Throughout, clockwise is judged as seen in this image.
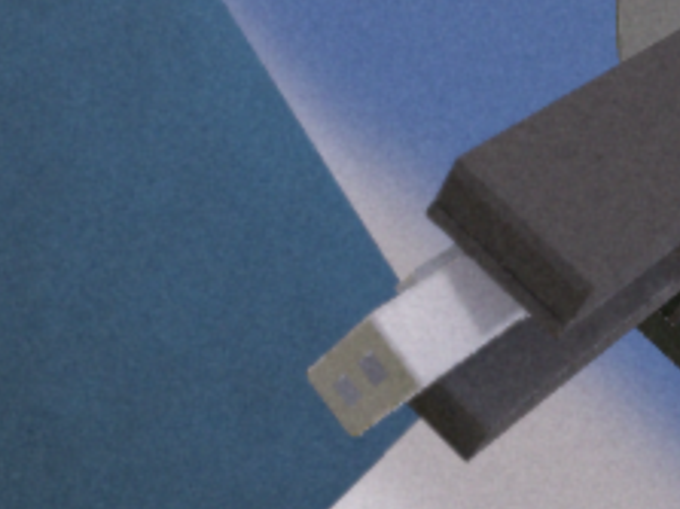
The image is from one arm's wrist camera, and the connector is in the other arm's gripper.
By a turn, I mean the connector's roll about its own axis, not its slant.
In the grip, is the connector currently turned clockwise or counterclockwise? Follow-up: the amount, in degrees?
clockwise, 14.0°

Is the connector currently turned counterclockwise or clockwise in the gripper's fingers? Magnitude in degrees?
clockwise, 14.0°
